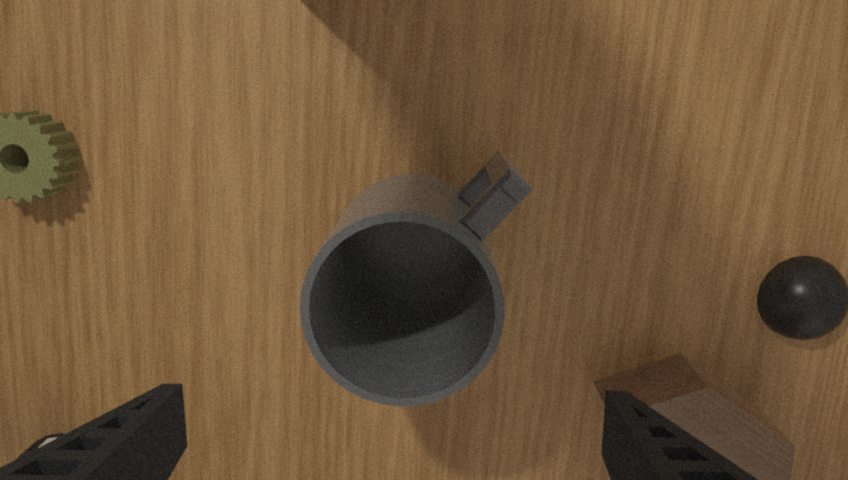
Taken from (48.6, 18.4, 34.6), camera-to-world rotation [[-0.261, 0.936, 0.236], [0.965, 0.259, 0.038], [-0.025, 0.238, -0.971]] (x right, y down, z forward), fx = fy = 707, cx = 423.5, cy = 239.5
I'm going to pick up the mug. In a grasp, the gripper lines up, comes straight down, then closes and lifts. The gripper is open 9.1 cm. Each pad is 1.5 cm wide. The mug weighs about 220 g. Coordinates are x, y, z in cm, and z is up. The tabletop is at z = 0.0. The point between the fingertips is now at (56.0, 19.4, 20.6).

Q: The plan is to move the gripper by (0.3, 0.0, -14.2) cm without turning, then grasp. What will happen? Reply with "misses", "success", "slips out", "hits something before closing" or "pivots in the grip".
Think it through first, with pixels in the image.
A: Open fingertips: (304, 257) and (524, 260)
Their height above the table: 6.4 cm
Way in: clear.
The fingers overlap it by 3.0 cm from their tips.
Width at the pads: 7.5 cm
Once gripped, the pads press on it head-on.
Weight: about 220 g
Center of mass: (417, 262), 1.0 cm horizontally from the middle of where it's gripped
The pads can hold that.
Answer: success

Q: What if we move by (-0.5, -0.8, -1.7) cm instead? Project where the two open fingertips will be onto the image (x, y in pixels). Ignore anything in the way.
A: (181, 352) and (561, 358)

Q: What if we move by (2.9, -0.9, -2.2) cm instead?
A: (159, 463) and (512, 470)

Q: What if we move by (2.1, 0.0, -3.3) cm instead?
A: (213, 426) and (550, 432)
